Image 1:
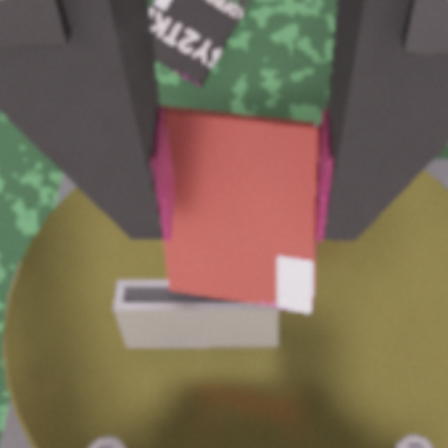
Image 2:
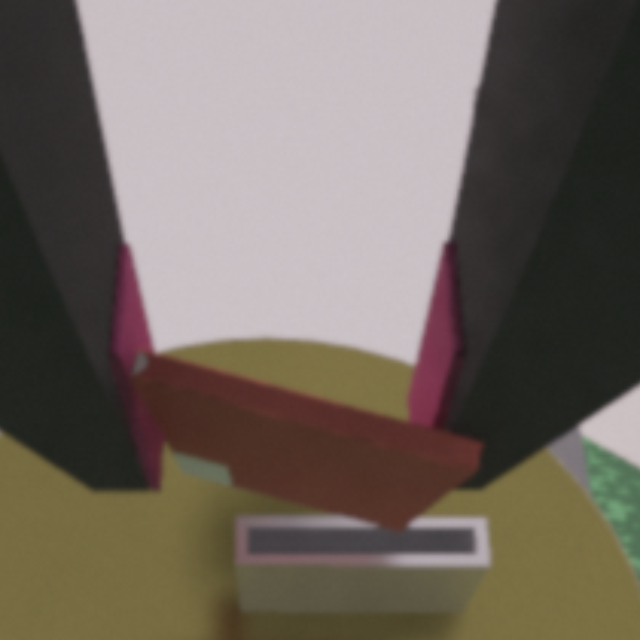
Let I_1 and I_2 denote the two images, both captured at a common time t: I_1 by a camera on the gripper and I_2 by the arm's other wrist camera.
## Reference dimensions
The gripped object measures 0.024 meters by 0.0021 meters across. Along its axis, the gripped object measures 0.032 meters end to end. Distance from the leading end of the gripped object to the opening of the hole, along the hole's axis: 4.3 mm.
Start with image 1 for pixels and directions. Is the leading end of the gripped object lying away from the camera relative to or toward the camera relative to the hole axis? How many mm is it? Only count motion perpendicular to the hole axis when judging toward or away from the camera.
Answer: toward, 4.3 mm

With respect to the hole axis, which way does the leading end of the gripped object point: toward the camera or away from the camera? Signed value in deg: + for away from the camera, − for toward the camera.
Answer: -20

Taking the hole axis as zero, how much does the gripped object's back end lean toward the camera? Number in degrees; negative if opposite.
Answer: -20

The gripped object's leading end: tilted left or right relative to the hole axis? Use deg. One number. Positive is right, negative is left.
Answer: -2

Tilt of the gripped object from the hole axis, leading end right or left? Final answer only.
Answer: left

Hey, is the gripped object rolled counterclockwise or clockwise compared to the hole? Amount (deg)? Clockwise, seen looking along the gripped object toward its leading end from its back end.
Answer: clockwise, 15°

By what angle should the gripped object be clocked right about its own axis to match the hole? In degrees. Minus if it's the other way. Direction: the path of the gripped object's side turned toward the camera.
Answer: +15

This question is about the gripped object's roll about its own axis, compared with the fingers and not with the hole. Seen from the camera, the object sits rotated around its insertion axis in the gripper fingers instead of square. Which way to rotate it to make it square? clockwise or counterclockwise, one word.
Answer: counterclockwise

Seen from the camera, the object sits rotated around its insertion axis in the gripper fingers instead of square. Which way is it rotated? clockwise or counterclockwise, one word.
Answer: clockwise
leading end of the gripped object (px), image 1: (240, 298)
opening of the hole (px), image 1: (197, 294)
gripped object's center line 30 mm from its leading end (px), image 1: (235, 129)
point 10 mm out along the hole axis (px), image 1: (192, 261)
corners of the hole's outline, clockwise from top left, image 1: (124, 286), (271, 286), (271, 302), (121, 302)
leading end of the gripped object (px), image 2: (294, 493)
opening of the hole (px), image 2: (361, 540)
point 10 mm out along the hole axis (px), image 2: (371, 494)
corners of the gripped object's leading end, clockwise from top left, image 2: (188, 454), (405, 513), (400, 532), (182, 473)
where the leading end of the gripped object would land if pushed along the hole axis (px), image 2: (293, 513)
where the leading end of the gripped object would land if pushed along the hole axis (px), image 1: (241, 311)

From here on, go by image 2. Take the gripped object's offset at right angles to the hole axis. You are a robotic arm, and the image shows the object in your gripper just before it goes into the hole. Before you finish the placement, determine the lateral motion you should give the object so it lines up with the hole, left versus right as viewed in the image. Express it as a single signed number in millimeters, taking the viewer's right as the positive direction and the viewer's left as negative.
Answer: +7.9 mm

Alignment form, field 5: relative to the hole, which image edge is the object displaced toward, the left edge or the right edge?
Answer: Left edge
